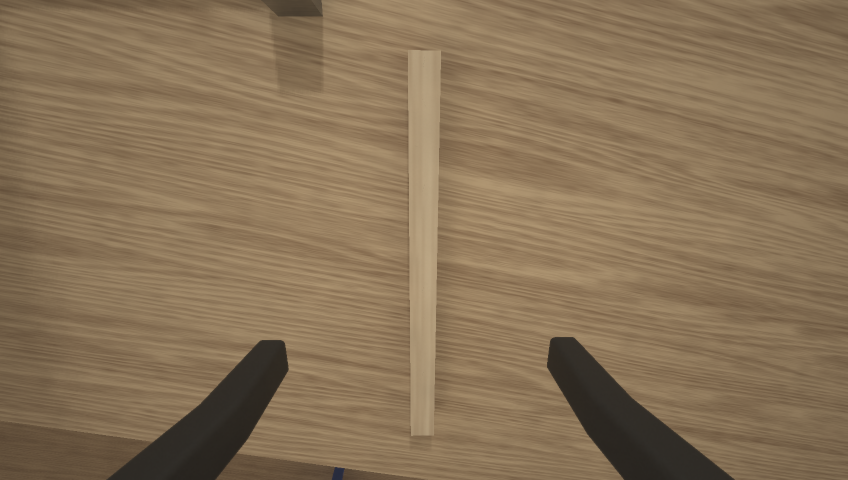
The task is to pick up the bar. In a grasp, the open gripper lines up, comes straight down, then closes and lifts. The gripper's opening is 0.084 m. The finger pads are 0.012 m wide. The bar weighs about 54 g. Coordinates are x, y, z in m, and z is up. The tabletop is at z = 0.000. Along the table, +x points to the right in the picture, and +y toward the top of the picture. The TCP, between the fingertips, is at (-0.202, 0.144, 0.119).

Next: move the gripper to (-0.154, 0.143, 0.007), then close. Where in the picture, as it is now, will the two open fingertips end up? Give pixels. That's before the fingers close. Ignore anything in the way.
(426, 248) and (550, 247)

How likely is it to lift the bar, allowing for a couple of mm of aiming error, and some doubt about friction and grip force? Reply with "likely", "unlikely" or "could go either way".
unlikely
